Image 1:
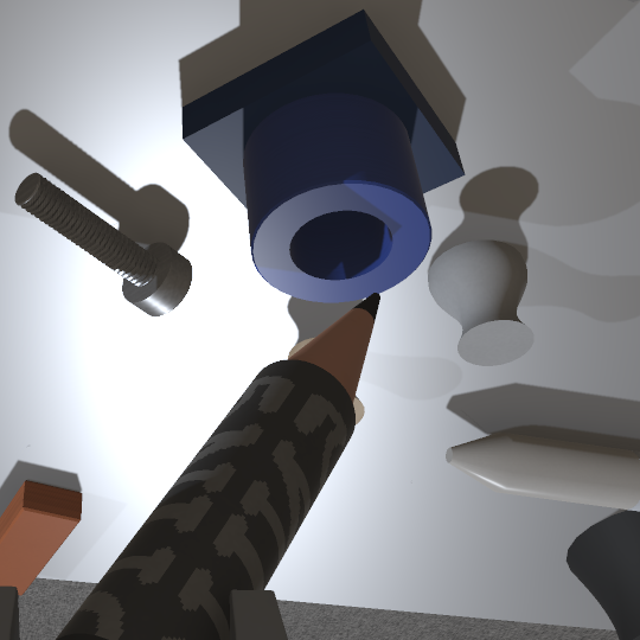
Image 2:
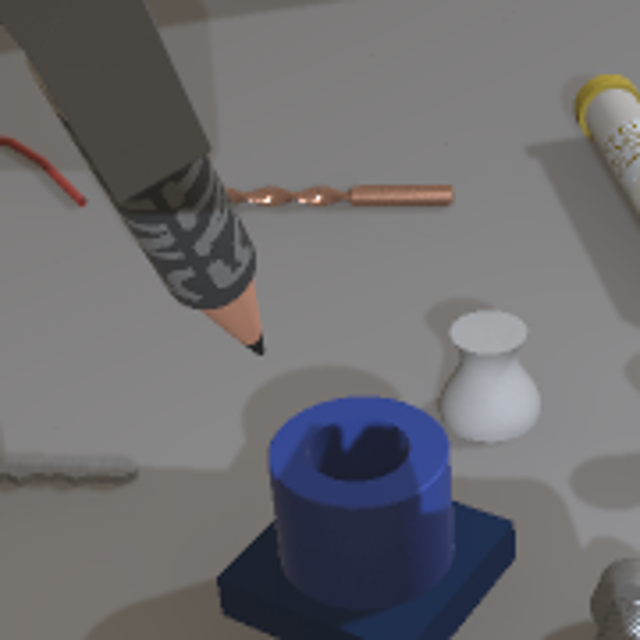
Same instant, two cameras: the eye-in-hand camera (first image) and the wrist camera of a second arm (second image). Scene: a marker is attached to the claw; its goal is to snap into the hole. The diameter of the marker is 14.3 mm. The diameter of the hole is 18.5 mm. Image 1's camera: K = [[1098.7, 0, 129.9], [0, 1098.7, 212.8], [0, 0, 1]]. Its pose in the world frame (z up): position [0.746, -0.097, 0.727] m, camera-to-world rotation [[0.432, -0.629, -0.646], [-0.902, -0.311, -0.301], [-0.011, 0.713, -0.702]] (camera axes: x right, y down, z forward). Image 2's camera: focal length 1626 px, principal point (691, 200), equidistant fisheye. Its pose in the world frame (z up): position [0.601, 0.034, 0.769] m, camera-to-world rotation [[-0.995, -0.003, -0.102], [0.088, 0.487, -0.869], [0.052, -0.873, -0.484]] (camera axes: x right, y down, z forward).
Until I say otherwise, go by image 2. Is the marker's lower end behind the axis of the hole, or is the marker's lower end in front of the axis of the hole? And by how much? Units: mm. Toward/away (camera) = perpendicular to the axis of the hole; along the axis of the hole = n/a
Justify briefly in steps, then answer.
Image 2: leading end at (260, 352), hole at (358, 448)
Image 1: leading end at (376, 296), hole at (340, 246)
Let g be the gap along the axis, d the offset away from image 2's camera, and s the offset to the right in image 2
s ≈ -15.1 mm
In image 2 it looks 17.0 mm out along the axis: 0.79 g + 0.61 d + 0.02 s = 17.0
In image 1 it looks 4.0 mm across the axis (right is positive): 0.86 d - 0.51 s = 4.0
Solving: g = 25.2 mm, d = -4.3 mm
So: In front, 4.3 mm
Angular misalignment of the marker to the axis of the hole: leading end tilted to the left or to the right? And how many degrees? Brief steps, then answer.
Leading end at (260, 352)
50 mm back along its center line: (179, 213)
If it were straight, that would be at (234, 74)
The difference has a component of 57.9 px to the left
At about 6.88 px/mm, that's 57.9 / 6.88 = 8.4 mm
Its rear end leans asin(8.4 / 50) = 10° that way, so its leading end points to the right
So: Right, 10 deg
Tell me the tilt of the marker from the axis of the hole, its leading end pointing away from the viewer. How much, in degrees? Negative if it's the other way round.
32
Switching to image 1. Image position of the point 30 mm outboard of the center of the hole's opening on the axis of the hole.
(363, 383)
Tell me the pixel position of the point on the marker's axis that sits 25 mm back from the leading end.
(323, 376)
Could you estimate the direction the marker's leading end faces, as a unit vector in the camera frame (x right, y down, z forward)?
[0.47, -0.37, 0.80]
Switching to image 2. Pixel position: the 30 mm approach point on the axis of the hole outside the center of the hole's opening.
(347, 305)
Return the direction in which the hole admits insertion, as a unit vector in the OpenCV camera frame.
[-0.05, 0.87, 0.48]
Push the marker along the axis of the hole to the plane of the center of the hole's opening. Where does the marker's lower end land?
(274, 471)
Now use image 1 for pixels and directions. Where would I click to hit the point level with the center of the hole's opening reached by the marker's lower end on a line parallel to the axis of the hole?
(354, 183)
